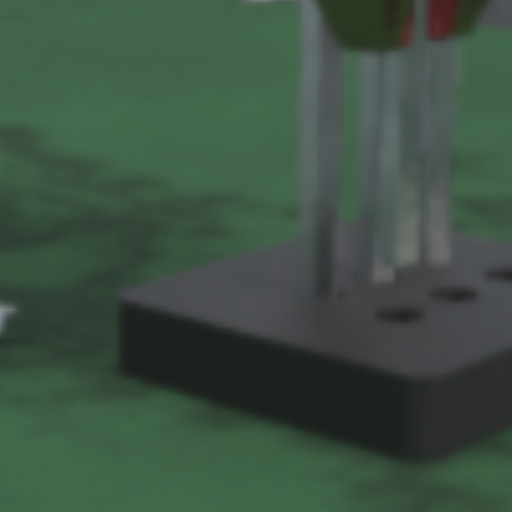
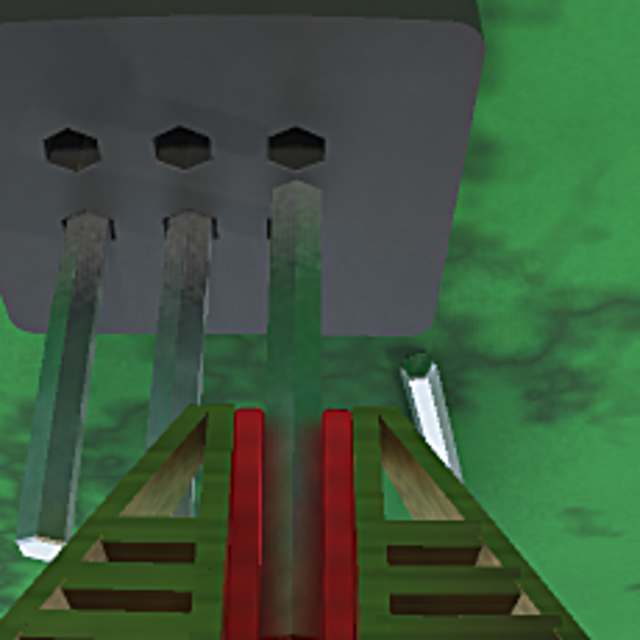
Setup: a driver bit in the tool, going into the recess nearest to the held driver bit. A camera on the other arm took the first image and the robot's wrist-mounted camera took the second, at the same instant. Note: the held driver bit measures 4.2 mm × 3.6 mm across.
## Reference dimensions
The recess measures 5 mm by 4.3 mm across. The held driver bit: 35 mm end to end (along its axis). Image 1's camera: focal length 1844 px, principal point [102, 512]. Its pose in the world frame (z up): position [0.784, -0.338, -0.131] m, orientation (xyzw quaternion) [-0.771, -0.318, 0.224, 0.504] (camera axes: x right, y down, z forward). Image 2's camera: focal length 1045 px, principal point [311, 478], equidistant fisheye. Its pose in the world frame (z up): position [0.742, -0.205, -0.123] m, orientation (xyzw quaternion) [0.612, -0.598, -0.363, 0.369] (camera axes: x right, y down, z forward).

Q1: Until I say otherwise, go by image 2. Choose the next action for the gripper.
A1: It's lined up and straight, so guide it straight in.
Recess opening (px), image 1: [397, 314]
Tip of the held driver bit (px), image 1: [398, 262]
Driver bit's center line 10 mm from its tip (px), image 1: [401, 153]
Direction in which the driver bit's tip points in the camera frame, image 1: [0.03, 0.92, 0.38]
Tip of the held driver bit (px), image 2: [296, 196]
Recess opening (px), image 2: [295, 150]
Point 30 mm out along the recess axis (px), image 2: [289, 493]
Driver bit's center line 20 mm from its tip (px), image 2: [293, 425]
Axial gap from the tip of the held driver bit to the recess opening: 5.0 mm
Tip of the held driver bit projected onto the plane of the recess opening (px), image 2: [297, 150]
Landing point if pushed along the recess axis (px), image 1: [396, 314]
